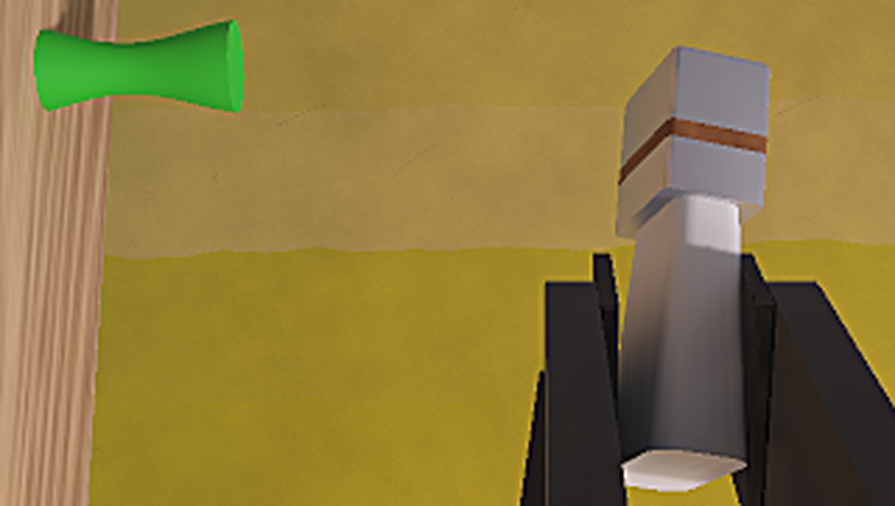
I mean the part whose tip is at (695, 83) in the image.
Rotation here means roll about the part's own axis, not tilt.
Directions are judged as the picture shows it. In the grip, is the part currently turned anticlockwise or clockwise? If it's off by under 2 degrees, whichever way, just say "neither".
Clockwise
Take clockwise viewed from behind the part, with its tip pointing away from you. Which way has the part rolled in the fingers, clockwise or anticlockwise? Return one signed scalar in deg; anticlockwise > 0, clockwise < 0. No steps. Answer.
-16
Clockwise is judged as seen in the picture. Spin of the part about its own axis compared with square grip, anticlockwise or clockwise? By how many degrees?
Clockwise, 16 degrees
